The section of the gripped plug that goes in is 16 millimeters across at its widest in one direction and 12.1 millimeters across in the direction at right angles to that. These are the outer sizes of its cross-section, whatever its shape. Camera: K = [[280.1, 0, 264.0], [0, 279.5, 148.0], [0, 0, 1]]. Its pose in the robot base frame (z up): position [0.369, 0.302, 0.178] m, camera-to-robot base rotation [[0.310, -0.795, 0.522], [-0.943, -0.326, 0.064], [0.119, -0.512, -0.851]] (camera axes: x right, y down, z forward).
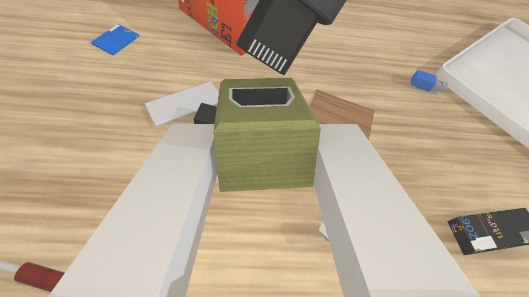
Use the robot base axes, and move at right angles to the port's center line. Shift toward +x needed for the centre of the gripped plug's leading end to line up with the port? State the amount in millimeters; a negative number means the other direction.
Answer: -6.4
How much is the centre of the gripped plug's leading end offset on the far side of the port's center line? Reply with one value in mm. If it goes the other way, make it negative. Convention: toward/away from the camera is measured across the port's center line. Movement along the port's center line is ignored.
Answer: 7.5
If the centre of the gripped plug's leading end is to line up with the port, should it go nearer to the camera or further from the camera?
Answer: nearer
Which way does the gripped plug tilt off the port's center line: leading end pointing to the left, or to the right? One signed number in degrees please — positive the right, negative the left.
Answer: -31
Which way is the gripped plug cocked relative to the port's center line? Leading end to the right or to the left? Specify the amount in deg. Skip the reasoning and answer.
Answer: 31 degrees left
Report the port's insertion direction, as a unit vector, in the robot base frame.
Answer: [-0.40, -0.24, -0.88]
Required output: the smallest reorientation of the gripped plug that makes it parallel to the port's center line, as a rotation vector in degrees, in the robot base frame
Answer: [-24, -17, 15]
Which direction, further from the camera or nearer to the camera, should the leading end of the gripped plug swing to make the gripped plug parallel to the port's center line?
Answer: further
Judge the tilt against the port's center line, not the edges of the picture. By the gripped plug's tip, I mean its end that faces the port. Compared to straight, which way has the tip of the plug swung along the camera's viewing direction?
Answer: Toward the camera
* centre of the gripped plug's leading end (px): (260, 60)
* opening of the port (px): (261, 96)
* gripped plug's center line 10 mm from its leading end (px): (279, 28)
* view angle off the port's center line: 69 degrees
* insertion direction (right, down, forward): [0.00, 0.85, 0.53]
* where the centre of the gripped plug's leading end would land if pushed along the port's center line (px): (260, 87)
